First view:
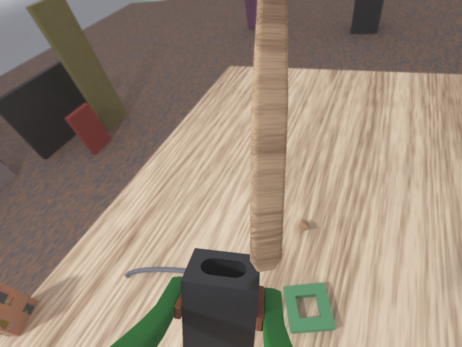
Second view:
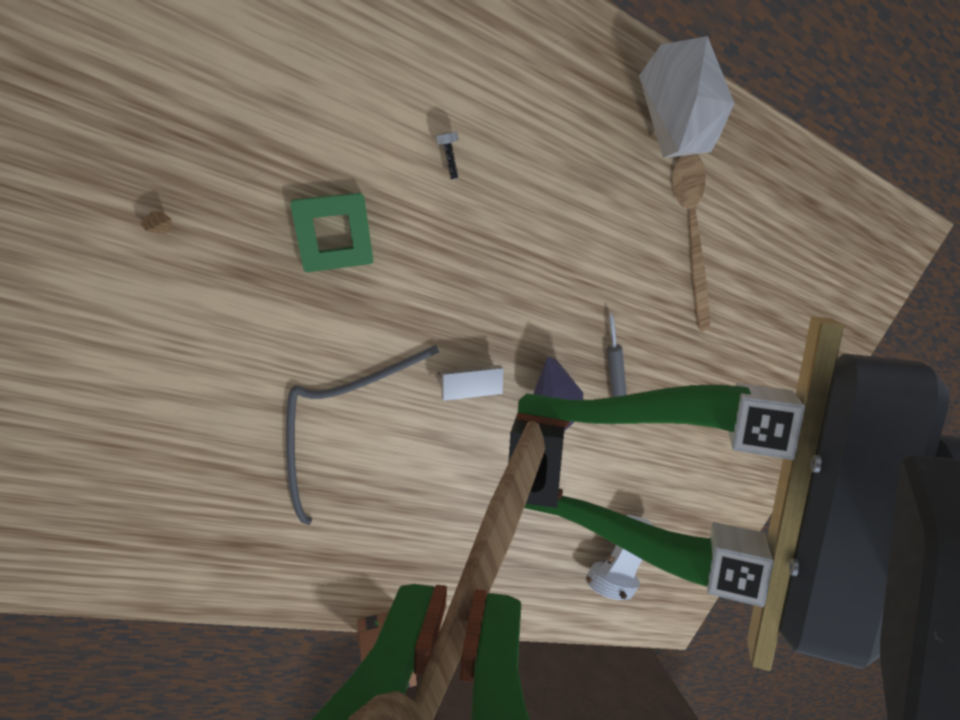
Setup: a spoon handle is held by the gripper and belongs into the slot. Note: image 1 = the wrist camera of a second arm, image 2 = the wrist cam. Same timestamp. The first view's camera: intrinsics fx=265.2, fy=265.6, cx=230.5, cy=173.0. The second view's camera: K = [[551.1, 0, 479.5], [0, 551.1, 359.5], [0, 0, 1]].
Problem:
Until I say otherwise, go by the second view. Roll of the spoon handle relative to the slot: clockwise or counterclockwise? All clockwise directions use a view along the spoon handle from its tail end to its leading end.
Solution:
counterclockwise

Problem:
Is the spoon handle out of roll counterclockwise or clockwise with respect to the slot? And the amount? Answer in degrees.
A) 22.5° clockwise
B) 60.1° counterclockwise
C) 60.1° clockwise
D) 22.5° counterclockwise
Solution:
D

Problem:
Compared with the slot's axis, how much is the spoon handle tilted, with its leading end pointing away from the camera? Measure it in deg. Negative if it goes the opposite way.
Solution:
-4.1

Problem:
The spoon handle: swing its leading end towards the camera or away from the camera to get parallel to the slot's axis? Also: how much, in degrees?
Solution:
4.1° away

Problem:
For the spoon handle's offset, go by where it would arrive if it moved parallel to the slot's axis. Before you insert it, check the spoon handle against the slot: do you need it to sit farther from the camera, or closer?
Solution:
Farther

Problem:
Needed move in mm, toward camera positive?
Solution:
-14.4 mm

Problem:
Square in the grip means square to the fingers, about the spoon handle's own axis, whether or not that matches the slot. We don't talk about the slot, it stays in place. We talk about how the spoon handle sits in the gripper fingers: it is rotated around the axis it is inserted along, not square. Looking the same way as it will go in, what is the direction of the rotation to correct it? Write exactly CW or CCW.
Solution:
CW

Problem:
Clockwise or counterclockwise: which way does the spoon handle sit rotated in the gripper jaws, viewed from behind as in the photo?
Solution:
Counterclockwise
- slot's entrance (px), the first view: [223, 267]
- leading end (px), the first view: [265, 268]
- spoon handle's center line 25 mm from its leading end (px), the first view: [267, 199]
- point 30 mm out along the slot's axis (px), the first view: [226, 188]
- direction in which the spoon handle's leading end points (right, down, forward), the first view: [0.01, 0.96, 0.27]
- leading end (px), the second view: [537, 432]
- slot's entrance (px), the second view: [533, 470]
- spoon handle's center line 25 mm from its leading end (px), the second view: [523, 467]
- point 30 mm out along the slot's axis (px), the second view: [525, 514]
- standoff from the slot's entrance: 1.8 mm
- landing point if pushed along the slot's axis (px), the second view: [538, 430]
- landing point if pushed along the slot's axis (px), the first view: [265, 273]

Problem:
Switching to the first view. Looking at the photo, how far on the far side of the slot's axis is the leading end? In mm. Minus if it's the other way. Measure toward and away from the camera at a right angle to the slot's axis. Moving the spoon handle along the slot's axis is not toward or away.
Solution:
-0.9

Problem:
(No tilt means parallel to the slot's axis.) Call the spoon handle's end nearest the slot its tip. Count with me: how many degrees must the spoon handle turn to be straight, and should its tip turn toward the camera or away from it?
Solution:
4.9 degrees, away from the camera.
